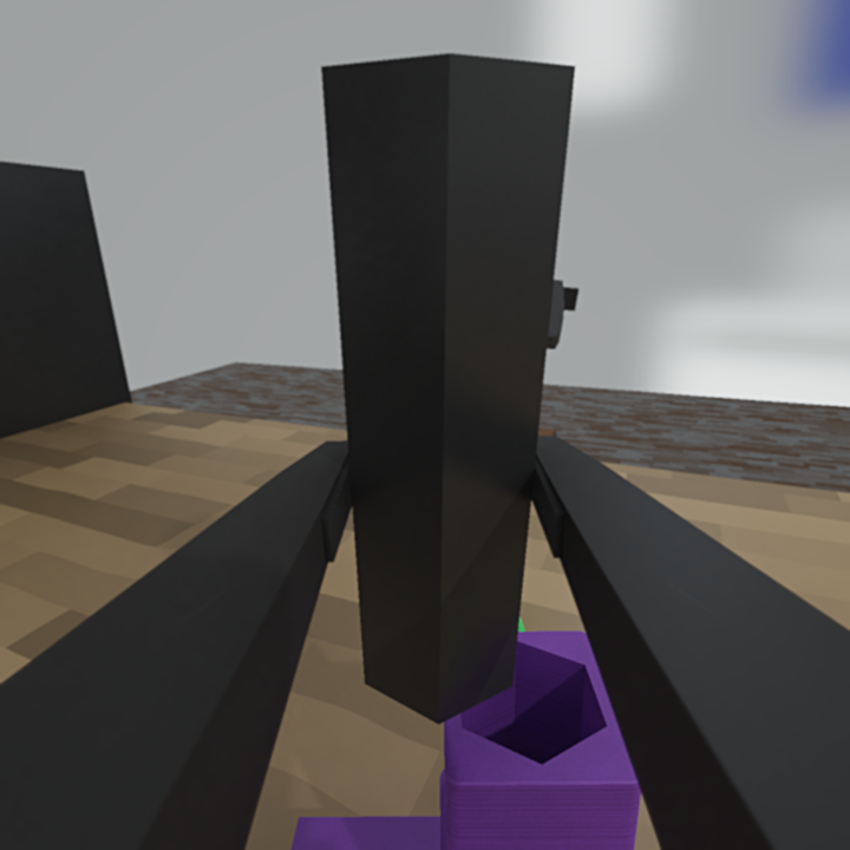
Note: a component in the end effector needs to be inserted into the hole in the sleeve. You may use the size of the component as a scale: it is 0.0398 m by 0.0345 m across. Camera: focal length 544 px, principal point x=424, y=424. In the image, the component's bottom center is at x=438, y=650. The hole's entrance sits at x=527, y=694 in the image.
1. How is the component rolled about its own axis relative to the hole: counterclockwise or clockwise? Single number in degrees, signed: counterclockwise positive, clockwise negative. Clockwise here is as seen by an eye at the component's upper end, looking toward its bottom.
0
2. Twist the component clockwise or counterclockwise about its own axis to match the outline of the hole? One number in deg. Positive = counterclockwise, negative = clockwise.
0
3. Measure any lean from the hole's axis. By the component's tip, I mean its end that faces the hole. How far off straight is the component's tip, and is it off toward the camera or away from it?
8°, away from the camera
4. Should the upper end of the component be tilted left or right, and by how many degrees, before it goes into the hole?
Left, 3 degrees
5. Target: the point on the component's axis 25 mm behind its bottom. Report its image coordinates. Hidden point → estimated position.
x=439, y=571
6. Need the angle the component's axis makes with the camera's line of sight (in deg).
42
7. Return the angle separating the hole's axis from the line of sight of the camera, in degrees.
46
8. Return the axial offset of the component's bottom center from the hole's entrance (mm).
14.3
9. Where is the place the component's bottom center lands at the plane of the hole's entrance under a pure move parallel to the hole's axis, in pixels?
x=439, y=696
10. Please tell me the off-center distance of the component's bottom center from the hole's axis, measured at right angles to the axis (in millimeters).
22.6
